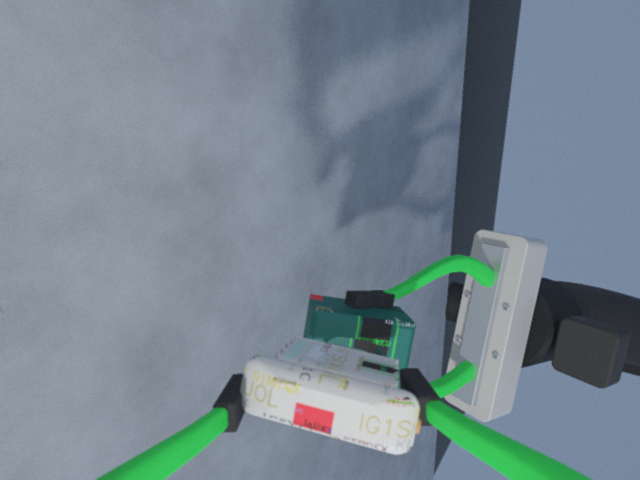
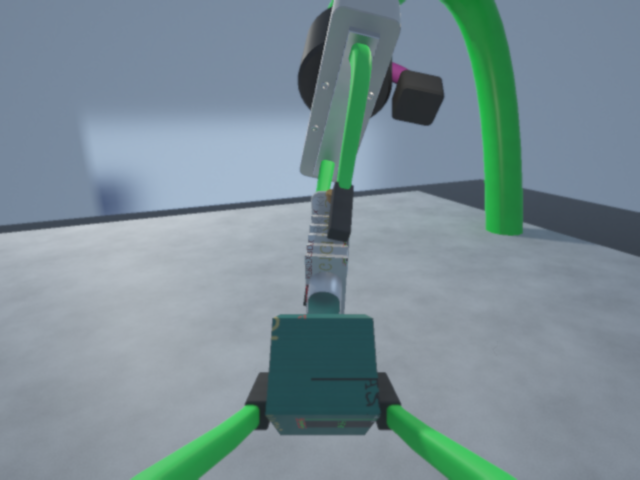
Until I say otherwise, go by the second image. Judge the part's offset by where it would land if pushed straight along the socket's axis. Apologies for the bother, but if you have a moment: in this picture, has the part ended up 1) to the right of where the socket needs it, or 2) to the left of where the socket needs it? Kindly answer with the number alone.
1
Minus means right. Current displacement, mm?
-3.1 mm
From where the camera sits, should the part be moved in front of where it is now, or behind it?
in front
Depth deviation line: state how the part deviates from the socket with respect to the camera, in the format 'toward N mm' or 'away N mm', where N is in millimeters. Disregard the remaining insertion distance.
away 5.9 mm
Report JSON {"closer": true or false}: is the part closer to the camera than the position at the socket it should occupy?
{"closer": false}
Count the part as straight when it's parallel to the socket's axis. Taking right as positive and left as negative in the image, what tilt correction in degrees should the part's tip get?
5°
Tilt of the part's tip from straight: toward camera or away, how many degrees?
Toward, 16°
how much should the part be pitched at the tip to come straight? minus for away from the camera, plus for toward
-16°
